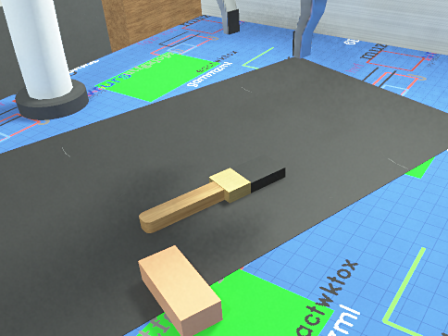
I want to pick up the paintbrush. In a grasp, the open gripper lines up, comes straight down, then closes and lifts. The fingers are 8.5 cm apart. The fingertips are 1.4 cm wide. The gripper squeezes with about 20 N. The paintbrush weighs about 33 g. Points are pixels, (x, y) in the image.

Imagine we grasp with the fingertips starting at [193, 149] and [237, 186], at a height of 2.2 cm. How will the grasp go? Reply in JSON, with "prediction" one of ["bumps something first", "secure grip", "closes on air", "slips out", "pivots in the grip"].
{"prediction": "closes on air"}
